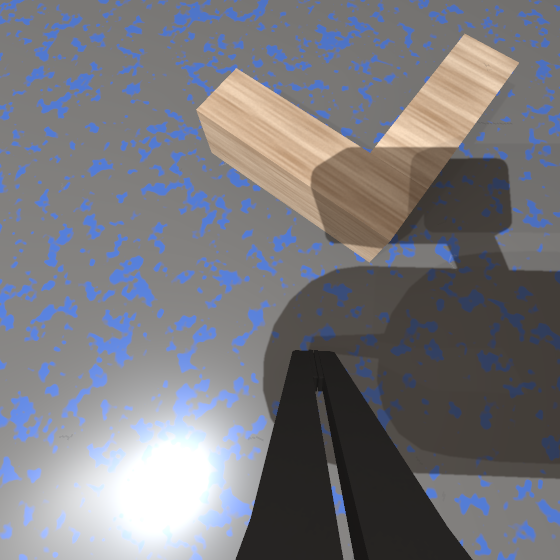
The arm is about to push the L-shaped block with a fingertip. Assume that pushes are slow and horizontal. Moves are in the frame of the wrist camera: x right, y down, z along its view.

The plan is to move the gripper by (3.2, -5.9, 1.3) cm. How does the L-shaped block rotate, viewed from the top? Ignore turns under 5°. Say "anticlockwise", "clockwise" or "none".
anticlockwise
